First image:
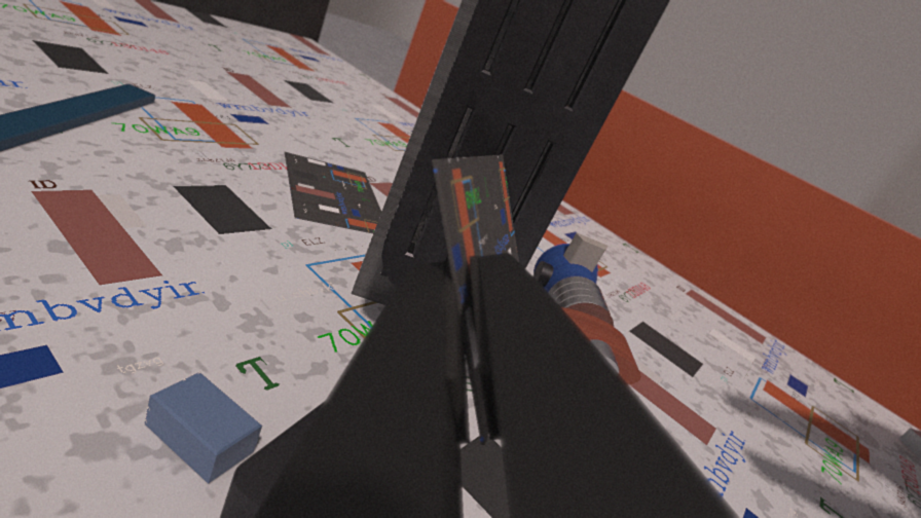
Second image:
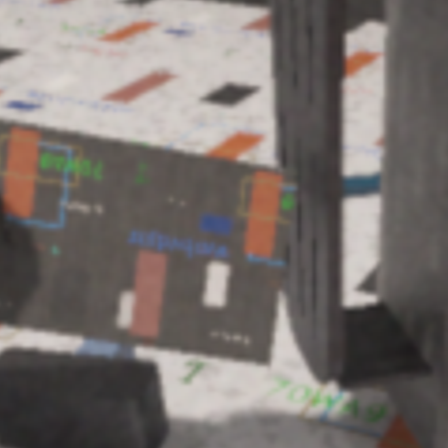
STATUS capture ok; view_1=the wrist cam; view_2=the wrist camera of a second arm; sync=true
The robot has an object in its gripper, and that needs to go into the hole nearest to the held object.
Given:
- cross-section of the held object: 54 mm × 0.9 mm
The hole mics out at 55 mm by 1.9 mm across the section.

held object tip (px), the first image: (513,235)
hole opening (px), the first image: (515,216)
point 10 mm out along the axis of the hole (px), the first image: (518,227)
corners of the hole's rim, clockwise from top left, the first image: (548,143), (553,145), (485,279), (481,278)
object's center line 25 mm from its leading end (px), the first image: (503,249)
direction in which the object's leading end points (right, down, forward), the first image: [0.21, -0.20, 0.96]
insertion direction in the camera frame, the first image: [-0.03, -0.46, 0.89]
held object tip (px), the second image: (284,269)
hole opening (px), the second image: (313,252)
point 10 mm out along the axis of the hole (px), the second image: (278,257)
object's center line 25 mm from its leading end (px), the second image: (192,254)
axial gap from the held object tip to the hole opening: 9 mm
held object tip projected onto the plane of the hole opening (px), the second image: (314,265)
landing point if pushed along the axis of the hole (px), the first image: (511,225)
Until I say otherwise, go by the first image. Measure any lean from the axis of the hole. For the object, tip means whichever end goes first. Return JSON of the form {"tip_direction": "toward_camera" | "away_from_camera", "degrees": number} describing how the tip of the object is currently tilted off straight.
{"tip_direction": "away_from_camera", "degrees": 19}
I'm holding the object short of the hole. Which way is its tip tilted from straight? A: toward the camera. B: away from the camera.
B
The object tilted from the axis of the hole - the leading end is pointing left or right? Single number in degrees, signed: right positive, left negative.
+8
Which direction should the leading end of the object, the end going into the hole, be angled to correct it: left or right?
left
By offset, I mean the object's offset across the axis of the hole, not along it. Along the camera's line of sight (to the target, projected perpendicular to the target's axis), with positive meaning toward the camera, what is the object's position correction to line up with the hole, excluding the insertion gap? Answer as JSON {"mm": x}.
{"mm": 3}
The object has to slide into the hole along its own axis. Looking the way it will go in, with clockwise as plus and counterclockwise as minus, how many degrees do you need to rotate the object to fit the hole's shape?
+34°
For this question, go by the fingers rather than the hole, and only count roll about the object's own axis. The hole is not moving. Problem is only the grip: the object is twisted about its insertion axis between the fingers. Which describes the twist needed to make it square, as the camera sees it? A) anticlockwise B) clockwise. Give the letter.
B
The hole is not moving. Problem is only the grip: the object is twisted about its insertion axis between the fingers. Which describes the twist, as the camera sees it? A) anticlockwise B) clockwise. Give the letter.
A
